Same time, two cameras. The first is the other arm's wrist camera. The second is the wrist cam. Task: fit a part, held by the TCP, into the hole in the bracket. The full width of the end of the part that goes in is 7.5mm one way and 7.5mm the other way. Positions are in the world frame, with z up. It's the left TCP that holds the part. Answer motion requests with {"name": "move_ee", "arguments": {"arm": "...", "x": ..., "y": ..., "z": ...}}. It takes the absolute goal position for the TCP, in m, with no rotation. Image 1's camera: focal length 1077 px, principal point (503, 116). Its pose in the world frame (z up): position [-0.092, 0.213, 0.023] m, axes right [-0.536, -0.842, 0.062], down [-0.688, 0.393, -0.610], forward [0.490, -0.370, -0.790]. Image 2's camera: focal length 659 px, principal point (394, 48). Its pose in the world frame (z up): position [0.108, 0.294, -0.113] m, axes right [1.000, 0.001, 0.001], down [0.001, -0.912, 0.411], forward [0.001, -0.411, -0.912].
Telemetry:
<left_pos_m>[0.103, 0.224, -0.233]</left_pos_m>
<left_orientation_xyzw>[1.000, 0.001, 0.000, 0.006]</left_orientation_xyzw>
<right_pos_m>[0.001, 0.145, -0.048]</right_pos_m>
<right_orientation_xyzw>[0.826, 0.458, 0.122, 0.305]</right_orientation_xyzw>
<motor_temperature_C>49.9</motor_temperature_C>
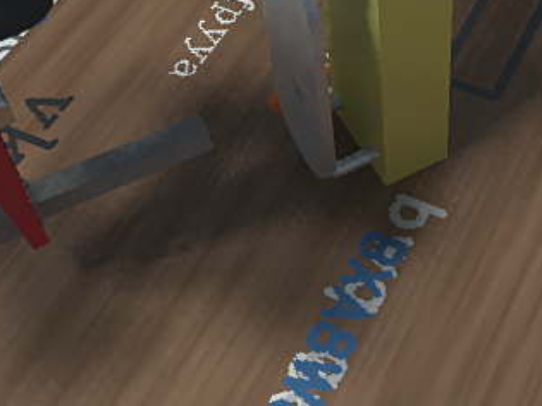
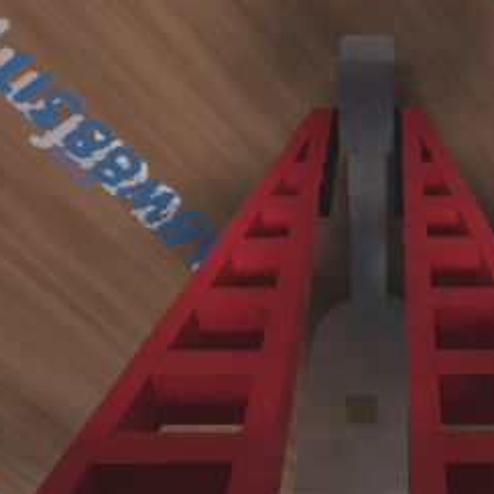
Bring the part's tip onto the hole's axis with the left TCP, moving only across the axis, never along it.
{"name": "move_ee", "arguments": {"arm": "left", "x": 0.101, "y": 0.224, "z": -0.230}}
